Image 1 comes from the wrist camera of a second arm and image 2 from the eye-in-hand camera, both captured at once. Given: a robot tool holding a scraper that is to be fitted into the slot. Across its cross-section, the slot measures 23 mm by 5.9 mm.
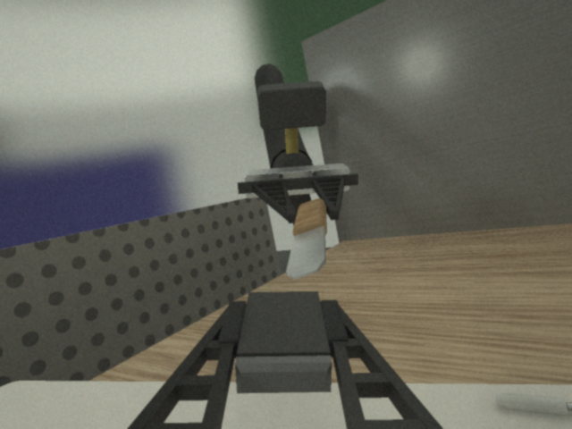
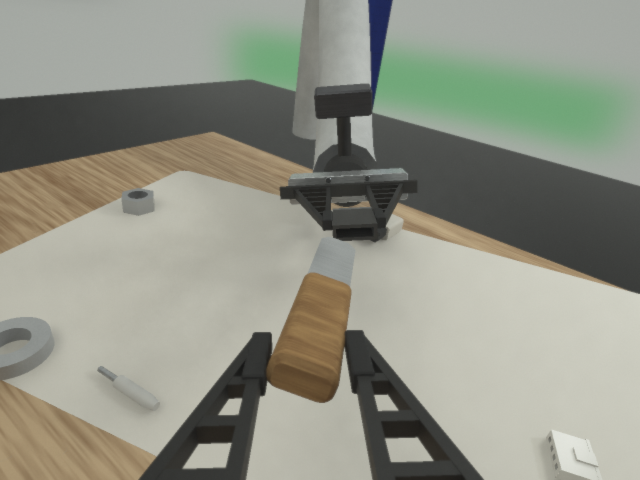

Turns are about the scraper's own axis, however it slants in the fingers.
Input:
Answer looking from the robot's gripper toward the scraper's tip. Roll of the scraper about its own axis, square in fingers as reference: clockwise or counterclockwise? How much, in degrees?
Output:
Clockwise, 18 degrees

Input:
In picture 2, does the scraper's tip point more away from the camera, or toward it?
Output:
Away
